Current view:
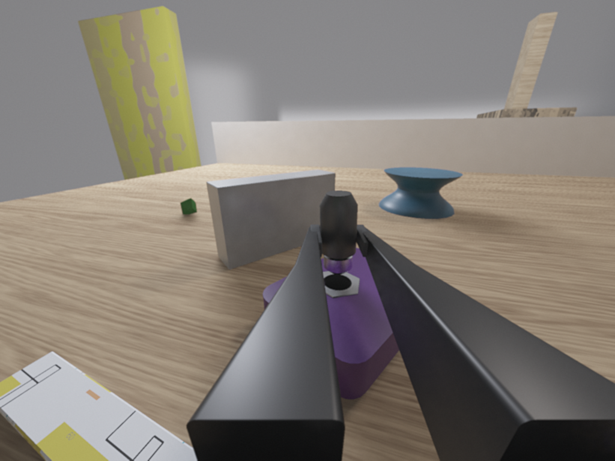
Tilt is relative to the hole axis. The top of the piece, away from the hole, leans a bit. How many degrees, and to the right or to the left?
2° to the left
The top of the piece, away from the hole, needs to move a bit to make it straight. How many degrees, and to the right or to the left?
2° to the right
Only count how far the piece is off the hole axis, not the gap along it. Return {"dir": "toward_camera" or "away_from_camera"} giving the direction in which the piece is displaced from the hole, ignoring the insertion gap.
{"dir": "away_from_camera"}
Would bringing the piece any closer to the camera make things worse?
No
